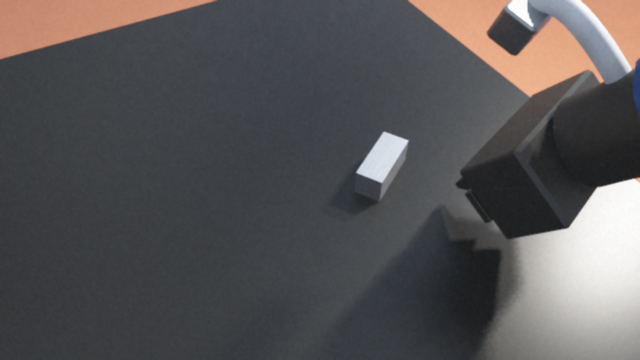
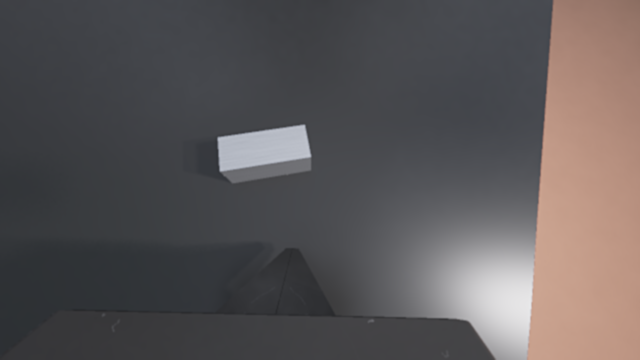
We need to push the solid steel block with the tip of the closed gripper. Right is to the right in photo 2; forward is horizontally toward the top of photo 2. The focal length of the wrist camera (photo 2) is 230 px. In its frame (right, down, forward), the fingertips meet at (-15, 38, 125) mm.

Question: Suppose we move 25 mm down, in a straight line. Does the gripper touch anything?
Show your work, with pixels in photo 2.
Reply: Path of the gripper's tip: (292, 250) to (295, 251)
Height above the table: 16 mm to -10 mm
After 15 mm, a finger hits the table at (298, 253).
Answer: Yes

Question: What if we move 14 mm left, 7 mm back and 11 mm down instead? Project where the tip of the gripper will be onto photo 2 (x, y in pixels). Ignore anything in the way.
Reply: (269, 264)
